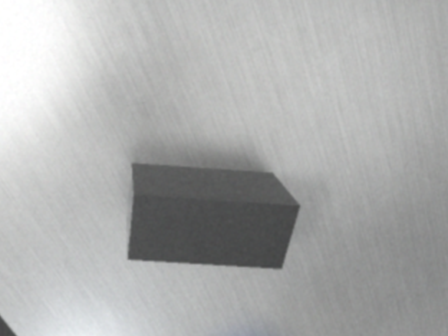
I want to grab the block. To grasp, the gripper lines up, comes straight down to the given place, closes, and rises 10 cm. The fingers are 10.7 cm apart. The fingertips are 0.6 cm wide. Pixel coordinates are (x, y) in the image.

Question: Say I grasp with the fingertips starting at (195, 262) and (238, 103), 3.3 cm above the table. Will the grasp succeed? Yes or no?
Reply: Yes
